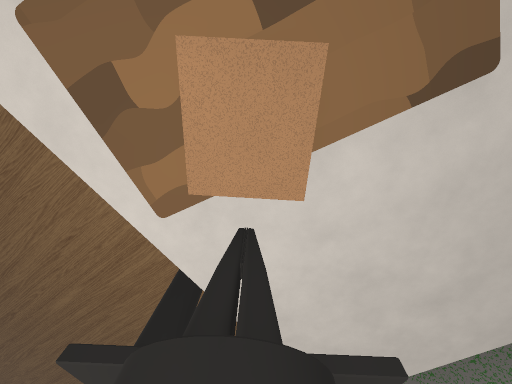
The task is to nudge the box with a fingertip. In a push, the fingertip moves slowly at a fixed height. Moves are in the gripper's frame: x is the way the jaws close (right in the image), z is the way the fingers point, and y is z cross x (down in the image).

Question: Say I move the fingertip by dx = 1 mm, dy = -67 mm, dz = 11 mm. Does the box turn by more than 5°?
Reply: No

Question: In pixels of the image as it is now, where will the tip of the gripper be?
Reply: (248, 148)
